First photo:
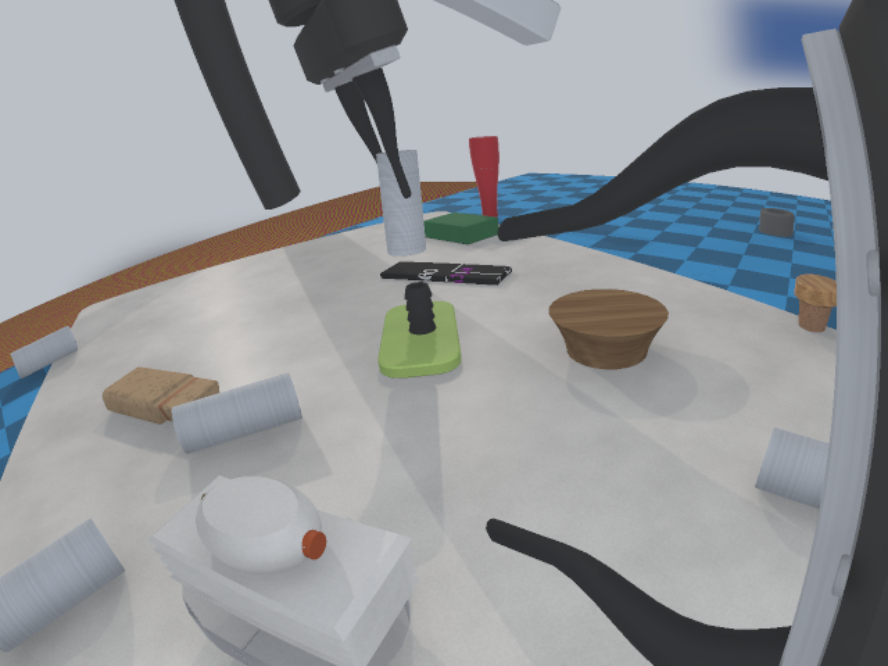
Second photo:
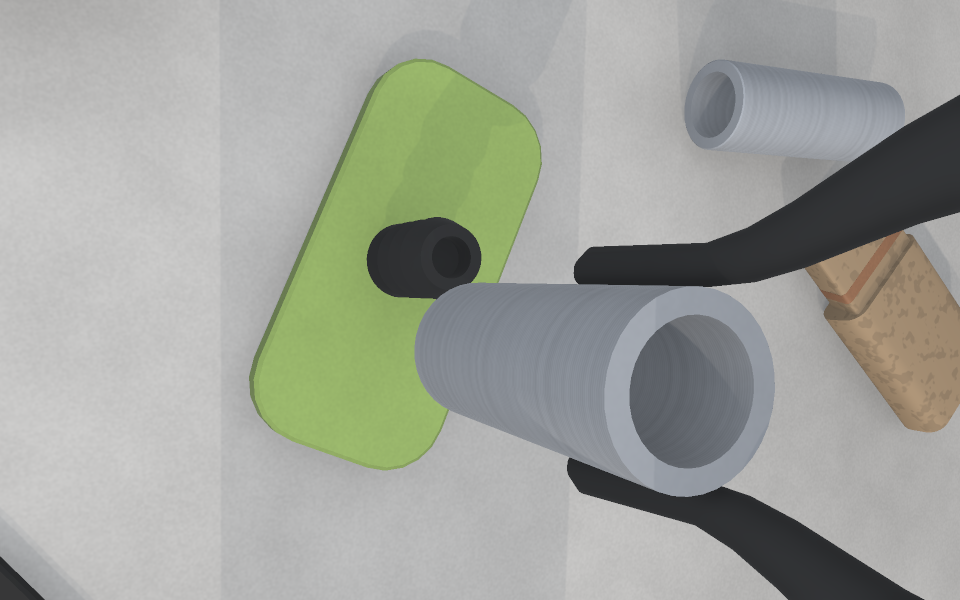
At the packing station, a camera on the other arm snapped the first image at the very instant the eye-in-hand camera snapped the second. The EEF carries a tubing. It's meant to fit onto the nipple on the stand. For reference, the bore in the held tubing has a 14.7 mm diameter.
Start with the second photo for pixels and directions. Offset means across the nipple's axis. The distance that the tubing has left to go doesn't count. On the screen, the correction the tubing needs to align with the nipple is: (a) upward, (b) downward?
(a) upward
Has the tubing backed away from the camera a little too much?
No
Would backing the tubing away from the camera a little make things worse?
No
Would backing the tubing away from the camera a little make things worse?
No
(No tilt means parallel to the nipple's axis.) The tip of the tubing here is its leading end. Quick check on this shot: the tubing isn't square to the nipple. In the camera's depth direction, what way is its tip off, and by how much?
Away from the camera, 2°
